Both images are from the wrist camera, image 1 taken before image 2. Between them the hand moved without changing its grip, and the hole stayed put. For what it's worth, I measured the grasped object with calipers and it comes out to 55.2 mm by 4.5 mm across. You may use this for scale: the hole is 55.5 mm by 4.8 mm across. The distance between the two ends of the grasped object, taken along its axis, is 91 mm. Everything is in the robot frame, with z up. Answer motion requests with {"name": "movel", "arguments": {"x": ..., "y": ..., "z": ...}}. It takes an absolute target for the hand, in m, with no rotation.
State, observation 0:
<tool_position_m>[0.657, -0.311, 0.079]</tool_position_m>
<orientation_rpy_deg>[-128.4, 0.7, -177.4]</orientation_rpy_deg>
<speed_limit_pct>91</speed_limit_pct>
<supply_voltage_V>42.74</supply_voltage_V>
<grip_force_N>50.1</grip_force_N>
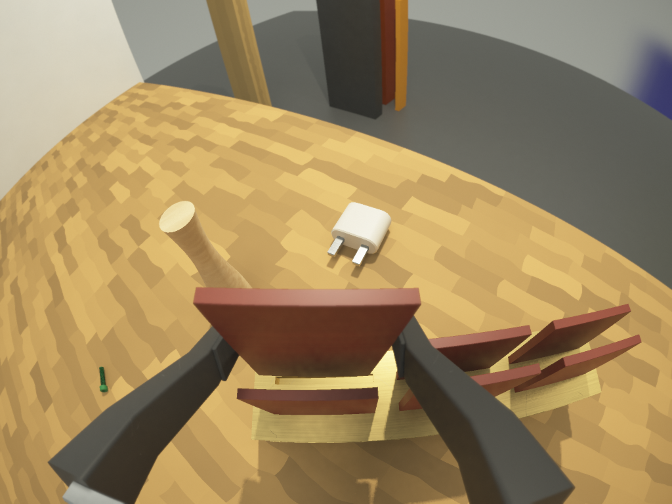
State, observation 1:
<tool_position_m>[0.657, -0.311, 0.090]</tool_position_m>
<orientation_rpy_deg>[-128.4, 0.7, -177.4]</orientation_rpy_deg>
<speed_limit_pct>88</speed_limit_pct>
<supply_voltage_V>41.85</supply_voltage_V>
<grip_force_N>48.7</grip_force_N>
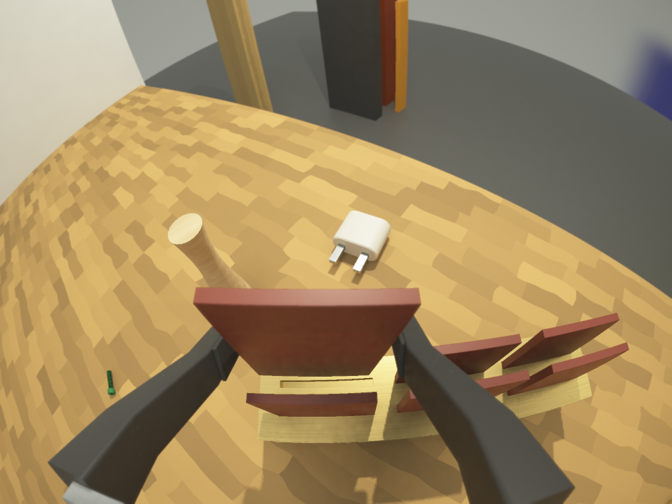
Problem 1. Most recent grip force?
48.7 N
